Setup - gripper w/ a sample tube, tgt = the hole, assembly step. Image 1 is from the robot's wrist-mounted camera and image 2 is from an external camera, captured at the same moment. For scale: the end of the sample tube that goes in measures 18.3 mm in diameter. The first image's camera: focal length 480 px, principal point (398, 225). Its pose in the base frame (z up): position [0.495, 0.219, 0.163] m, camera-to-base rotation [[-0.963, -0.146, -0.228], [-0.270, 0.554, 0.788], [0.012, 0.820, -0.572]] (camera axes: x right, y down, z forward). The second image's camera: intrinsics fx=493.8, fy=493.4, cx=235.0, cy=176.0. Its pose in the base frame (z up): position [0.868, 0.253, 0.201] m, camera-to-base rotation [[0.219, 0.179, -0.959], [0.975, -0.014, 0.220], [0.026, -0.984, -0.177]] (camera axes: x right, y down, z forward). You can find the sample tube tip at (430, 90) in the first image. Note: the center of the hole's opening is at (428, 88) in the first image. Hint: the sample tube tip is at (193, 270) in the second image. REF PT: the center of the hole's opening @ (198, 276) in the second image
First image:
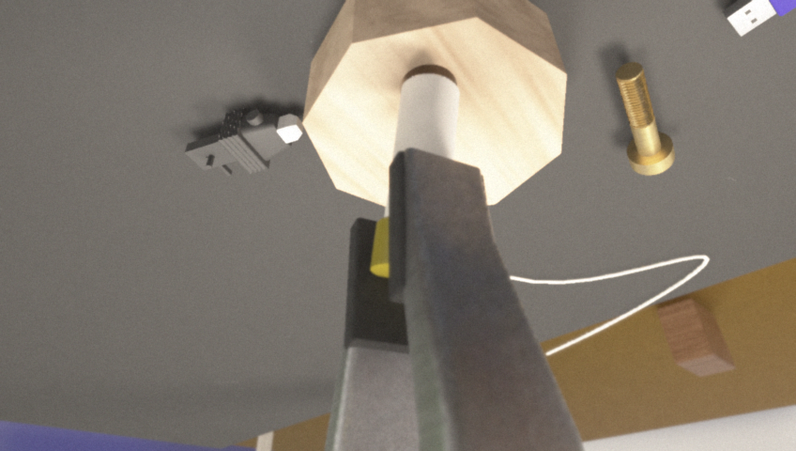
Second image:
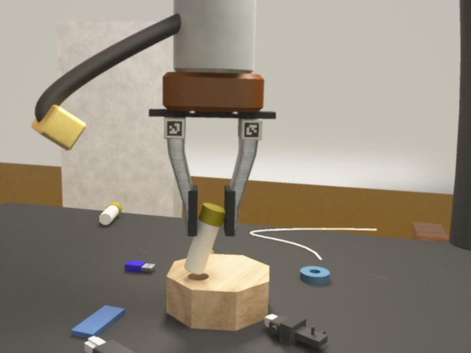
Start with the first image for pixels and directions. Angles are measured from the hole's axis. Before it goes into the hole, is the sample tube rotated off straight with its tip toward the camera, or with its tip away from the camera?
It's rotated with its tip toward the camera.
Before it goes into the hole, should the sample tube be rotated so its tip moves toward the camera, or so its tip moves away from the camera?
It should be rotated so its tip moves away from the camera.
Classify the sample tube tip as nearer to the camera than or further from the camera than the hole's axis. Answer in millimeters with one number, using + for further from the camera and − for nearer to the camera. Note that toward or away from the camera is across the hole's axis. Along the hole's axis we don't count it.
-4.9
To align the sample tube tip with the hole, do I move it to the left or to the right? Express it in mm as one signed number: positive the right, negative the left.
-0.7
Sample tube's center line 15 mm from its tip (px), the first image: (425, 131)
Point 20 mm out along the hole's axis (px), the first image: (431, 131)
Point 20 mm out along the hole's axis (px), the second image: (198, 255)
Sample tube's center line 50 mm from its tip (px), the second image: (211, 217)
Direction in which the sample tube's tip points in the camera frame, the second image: [-0.33, 0.93, 0.15]
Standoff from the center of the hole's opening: 6.7 mm
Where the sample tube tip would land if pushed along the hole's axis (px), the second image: (193, 277)
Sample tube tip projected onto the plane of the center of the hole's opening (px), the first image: (429, 76)
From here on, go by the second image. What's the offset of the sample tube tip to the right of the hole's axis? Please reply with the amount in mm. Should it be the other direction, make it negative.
-4.5
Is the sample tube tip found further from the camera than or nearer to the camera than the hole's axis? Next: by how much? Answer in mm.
Nearer, 1.9 mm
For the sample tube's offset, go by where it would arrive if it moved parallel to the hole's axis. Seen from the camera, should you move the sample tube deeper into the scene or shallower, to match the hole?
Deeper
